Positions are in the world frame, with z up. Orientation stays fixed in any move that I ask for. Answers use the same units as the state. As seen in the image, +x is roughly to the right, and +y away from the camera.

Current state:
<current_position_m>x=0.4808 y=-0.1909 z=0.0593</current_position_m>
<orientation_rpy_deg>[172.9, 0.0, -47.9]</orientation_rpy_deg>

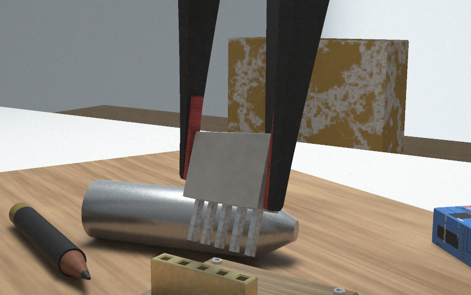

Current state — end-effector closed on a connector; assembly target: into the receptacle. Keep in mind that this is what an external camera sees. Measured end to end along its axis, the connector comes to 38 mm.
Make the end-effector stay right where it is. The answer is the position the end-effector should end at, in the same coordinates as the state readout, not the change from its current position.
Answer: x=0.4808 y=-0.1909 z=0.0593

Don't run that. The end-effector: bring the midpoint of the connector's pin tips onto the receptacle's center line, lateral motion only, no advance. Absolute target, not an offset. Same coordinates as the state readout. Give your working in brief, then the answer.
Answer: Now at x=0.4808 y=-0.1909 z=0.0593
Move by x=-0.0062 y=0.0038 z=0.0000
x: 0.4808 - 0.0062 = 0.4746
y: -0.1909 + 0.0038 = -0.1871
z: 0.0593 + 0.0000 = 0.0593
=> x=0.4746 y=-0.1871 z=0.0593
